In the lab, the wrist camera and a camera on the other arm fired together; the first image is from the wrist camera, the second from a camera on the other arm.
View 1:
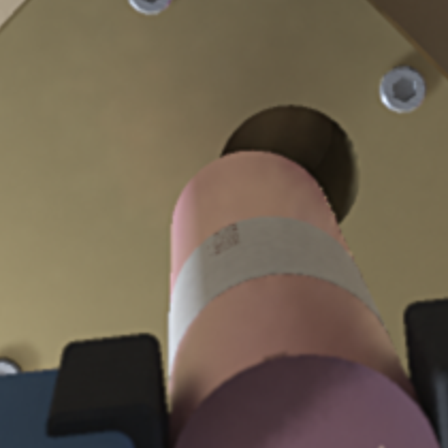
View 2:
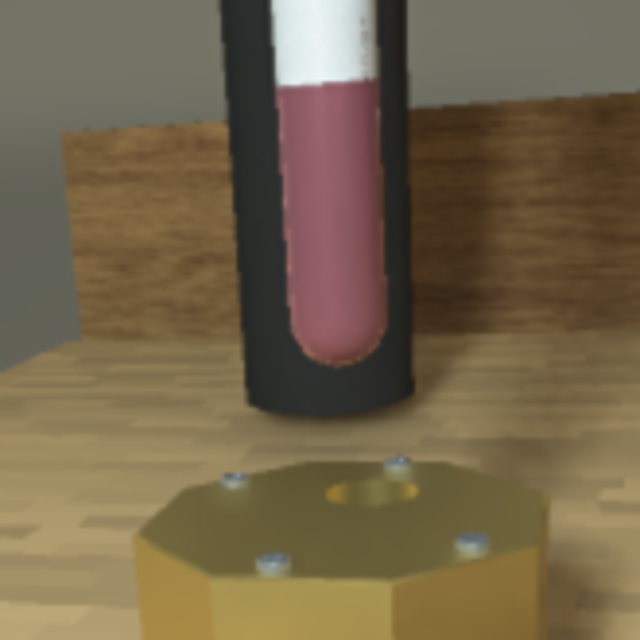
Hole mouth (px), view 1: (288, 176)
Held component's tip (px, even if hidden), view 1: (249, 216)
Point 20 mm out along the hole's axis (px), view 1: (298, 204)
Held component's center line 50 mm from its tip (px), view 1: (270, 317)
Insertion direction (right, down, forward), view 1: [0.03, -0.24, 0.97]
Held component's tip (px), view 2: (340, 363)
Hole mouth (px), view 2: (371, 492)
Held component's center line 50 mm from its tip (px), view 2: (327, 74)
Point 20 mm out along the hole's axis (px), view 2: (367, 390)
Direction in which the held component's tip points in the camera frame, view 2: [0.08, 0.94, 0.33]
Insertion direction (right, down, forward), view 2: [0.07, 0.94, 0.34]
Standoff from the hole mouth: 0.0259 m
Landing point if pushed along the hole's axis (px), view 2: (345, 498)
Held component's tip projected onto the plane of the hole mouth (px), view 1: (241, 178)

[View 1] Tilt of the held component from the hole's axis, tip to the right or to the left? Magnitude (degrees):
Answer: 0°

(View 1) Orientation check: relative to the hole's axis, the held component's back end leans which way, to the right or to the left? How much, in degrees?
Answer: 0°

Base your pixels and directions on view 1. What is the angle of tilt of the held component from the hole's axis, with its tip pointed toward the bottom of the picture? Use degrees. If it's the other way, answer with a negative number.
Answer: +1
